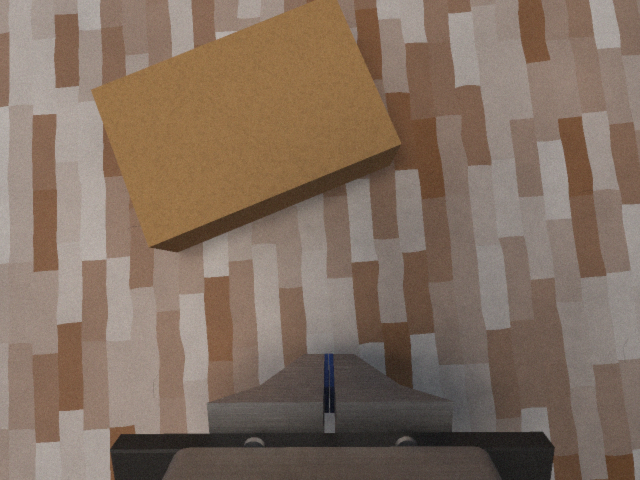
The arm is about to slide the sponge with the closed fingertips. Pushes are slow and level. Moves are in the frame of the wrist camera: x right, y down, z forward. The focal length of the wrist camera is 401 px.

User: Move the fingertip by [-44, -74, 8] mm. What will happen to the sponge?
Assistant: It slides, and turns clockwise by about 25° (seen from above).
